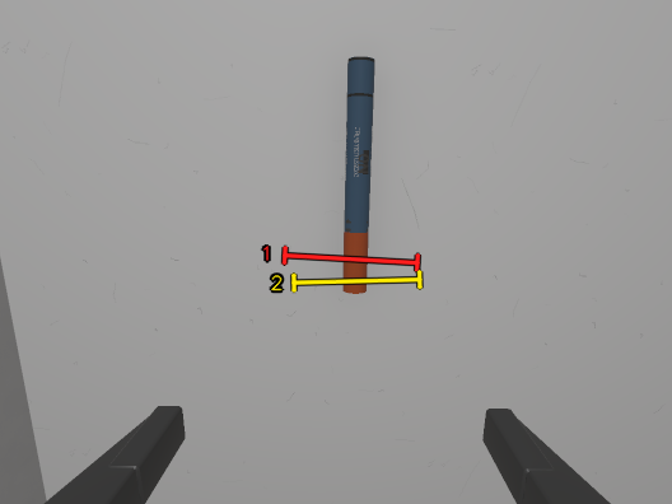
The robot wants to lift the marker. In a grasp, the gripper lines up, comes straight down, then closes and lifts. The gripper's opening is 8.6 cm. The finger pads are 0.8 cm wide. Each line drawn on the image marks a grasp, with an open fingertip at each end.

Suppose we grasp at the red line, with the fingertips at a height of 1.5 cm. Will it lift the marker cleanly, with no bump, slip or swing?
No
